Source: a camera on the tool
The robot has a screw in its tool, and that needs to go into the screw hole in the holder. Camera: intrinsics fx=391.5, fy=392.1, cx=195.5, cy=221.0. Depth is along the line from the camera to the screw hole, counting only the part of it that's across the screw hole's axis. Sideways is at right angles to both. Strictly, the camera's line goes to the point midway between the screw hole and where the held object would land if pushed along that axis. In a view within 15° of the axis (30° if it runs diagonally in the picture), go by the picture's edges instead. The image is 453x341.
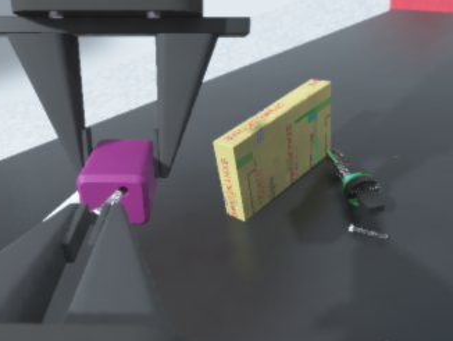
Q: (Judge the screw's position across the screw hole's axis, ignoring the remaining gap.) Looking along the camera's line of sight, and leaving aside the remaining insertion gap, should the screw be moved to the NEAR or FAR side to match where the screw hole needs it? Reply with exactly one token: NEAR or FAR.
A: FAR

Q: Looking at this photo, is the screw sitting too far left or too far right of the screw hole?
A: It's sitting too far left.

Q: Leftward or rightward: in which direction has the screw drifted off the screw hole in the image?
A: Leftward

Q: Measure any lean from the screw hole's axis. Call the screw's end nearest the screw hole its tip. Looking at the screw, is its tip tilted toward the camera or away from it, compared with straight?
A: away

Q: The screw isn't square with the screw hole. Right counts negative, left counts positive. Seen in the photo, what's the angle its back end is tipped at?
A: 10°

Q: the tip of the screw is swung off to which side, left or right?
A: right

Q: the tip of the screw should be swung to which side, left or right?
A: left
